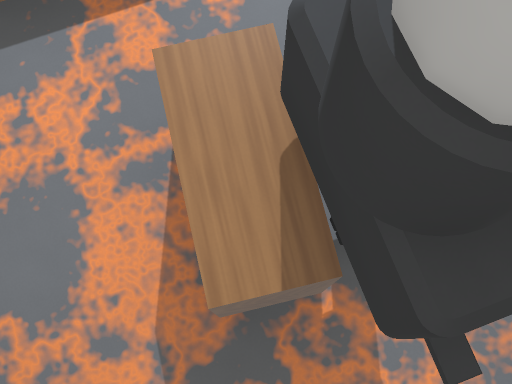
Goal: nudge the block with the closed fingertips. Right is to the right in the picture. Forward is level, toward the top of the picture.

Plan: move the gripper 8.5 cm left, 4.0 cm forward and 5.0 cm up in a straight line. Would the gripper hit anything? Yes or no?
Yes
